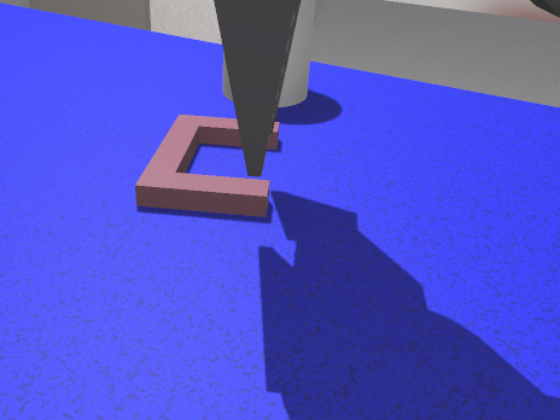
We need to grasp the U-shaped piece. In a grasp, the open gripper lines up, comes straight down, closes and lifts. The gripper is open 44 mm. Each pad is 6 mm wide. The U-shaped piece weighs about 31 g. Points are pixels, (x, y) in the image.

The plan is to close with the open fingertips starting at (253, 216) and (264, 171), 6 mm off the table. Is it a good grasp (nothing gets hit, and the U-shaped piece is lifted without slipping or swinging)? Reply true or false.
true
